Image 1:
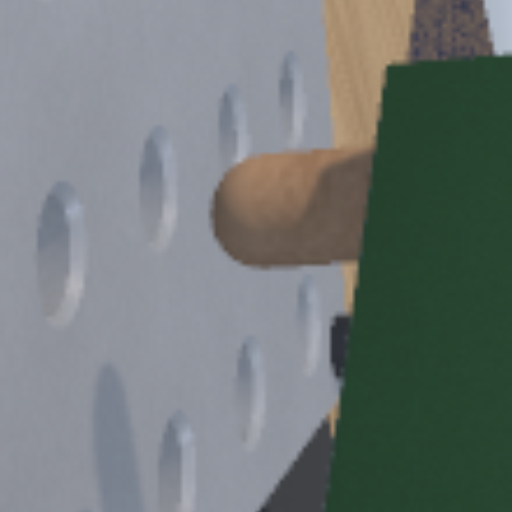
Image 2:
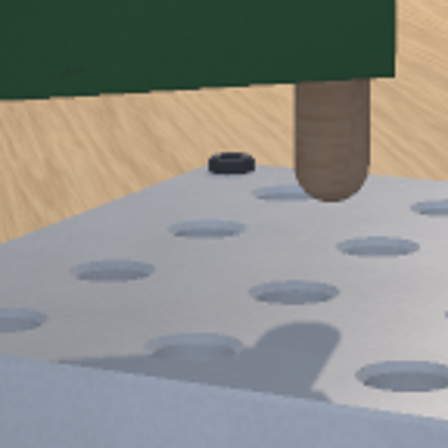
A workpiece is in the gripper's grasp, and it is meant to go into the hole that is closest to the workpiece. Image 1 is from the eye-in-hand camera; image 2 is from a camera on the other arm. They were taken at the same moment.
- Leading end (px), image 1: (213, 214)
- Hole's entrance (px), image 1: (61, 253)
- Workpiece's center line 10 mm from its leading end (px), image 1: (354, 204)
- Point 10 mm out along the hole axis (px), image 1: (204, 243)
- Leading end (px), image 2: (331, 201)
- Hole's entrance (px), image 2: (293, 292)
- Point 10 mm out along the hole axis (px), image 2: (293, 197)
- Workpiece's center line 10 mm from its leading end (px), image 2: (331, 102)
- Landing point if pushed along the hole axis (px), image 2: (330, 293)
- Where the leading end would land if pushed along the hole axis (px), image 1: (79, 225)
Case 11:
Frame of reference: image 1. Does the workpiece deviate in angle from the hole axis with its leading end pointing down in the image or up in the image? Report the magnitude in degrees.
0°
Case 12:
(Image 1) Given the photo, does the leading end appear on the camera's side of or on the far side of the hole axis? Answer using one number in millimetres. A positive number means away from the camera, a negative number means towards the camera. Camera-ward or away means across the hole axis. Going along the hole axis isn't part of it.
3
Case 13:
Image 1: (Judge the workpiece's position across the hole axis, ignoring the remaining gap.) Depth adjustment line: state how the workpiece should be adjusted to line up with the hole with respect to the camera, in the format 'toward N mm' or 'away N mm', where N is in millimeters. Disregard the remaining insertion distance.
toward 3 mm
